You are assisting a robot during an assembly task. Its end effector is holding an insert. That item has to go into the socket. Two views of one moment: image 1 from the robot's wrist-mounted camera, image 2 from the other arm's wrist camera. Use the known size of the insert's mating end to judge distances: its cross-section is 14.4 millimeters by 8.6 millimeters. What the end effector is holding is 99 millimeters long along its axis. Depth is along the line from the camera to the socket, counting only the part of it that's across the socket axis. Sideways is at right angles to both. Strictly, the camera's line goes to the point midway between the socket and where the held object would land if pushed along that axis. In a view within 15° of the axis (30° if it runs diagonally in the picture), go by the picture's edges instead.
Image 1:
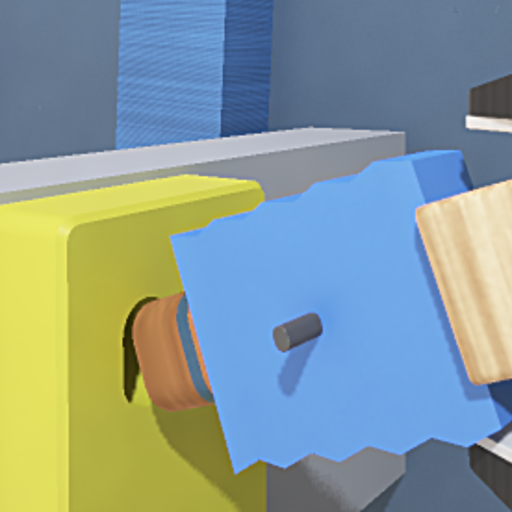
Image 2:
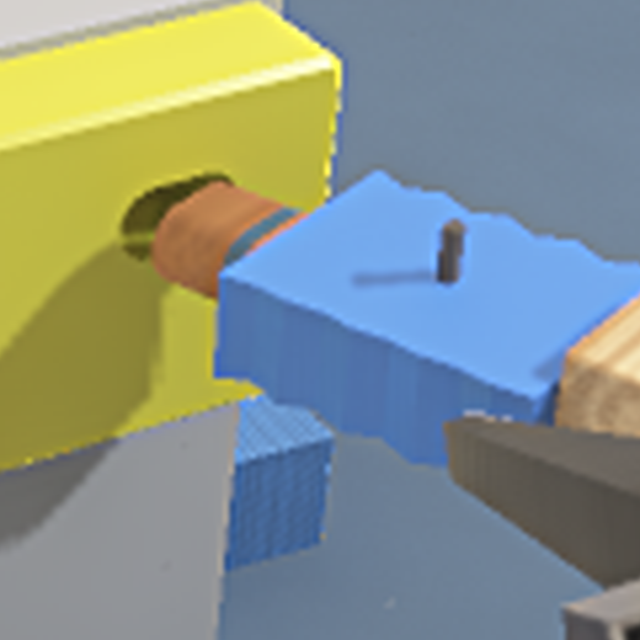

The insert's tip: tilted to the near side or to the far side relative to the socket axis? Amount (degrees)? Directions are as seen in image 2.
13 deg to the near side
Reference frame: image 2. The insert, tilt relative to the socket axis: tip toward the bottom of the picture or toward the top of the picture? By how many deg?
17 deg down
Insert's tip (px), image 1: (161, 356)
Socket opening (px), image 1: (147, 351)
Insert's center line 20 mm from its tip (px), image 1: (272, 328)
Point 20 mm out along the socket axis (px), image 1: (267, 383)
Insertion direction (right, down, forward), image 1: [-0.81, -0.01, 0.58]
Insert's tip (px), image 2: (190, 229)
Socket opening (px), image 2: (178, 216)
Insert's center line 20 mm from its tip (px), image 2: (349, 292)
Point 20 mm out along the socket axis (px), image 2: (283, 308)
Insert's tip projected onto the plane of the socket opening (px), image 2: (177, 217)
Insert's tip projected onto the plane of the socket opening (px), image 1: (147, 352)
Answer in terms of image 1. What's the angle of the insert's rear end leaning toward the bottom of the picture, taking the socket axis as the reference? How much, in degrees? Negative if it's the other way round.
-18
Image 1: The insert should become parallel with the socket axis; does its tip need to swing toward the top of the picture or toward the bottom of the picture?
Up
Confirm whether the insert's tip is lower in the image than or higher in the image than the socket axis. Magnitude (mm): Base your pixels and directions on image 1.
0.0 mm
